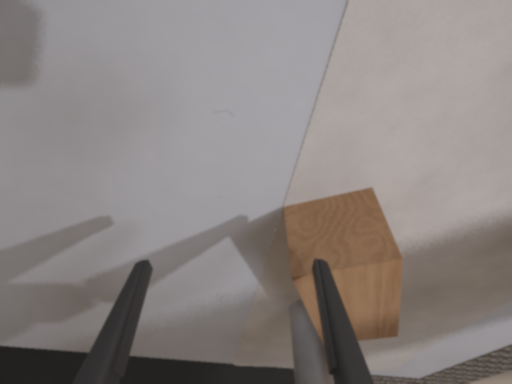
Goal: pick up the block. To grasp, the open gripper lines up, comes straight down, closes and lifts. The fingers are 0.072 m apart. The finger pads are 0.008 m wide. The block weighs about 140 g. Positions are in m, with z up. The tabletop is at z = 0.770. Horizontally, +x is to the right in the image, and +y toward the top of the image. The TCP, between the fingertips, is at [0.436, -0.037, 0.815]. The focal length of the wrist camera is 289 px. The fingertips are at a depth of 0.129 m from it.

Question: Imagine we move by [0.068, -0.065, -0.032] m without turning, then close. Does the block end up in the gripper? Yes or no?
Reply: Yes

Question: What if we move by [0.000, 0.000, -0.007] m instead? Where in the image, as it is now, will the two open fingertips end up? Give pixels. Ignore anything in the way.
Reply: [155, 250] and [310, 249]

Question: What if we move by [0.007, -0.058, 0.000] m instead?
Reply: [189, 316] and [311, 315]
